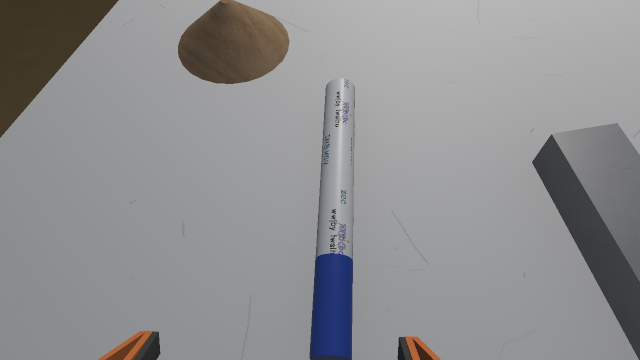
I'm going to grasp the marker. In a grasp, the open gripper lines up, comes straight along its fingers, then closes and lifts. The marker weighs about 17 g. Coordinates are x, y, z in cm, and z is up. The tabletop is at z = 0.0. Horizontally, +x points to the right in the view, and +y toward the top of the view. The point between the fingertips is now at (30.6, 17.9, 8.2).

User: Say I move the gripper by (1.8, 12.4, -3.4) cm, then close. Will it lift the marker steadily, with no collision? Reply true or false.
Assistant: false

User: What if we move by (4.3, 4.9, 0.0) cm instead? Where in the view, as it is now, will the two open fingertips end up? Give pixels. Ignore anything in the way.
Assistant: (340, 167) and (531, 170)

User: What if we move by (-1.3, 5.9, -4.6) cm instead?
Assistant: (190, 211) and (332, 214)
